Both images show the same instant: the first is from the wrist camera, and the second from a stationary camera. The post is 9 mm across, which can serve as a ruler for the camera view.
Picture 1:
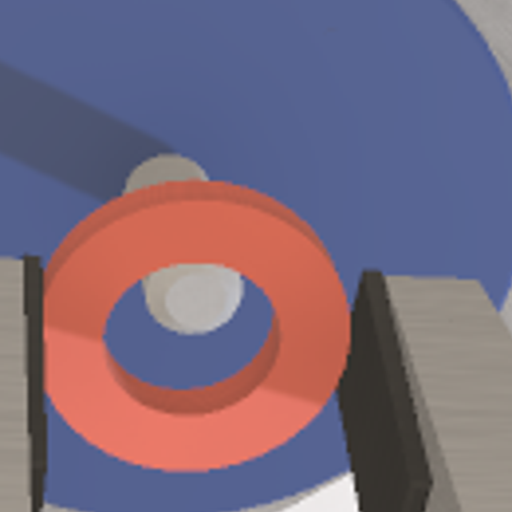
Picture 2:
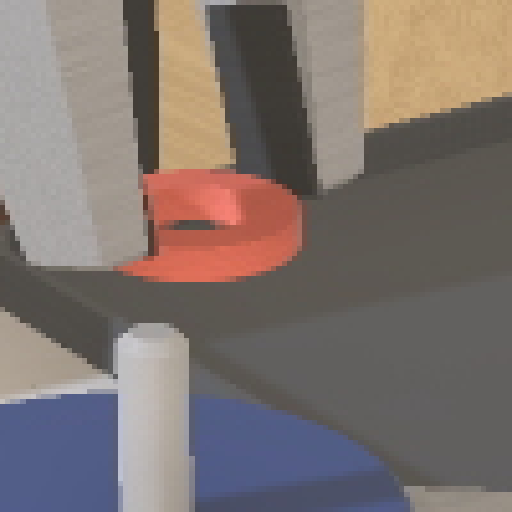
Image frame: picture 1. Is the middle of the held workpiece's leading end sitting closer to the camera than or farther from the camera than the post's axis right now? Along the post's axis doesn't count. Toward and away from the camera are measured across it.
Closer
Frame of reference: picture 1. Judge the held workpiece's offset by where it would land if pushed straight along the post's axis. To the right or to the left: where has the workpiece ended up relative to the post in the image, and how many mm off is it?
To the left, 1.2 mm
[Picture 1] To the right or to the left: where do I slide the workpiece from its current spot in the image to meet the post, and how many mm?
To the right, 1.2 mm
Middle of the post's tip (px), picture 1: [196, 300]
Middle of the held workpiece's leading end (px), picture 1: [185, 316]
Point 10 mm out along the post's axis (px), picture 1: [209, 351]
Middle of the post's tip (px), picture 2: [152, 331]
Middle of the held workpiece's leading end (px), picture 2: [193, 242]
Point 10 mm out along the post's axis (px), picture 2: [150, 256]
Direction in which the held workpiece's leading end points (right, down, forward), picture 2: [-0.03, 0.90, 0.43]
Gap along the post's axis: 12.3 mm
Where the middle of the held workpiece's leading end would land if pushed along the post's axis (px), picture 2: [195, 335]
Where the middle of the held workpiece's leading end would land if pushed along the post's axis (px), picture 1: [170, 254]
